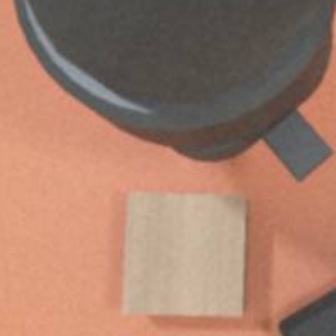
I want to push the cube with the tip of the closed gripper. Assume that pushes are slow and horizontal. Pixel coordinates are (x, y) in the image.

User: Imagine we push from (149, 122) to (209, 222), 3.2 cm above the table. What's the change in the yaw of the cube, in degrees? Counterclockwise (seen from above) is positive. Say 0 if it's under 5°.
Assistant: -25
